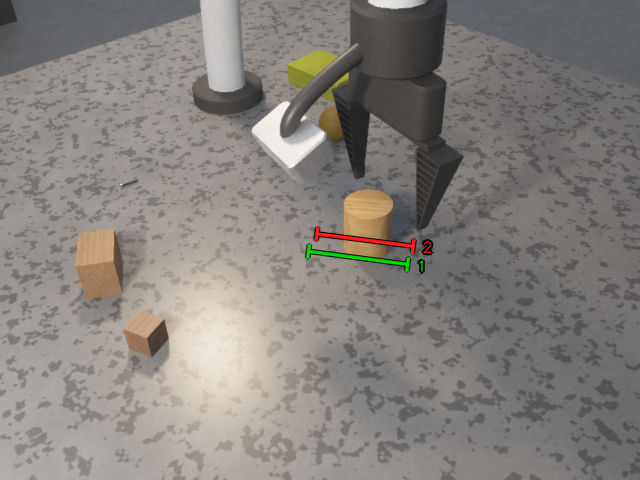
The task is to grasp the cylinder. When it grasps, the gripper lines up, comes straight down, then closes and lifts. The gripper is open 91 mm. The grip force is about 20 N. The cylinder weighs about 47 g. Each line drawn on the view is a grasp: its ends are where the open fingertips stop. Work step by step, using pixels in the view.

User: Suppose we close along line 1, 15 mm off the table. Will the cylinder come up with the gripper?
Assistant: Open fingertips: (308, 251) and (407, 264)
Way in: clear.
Between the pads: nothing. They close 9 mm to the side of it.
Answer: No.
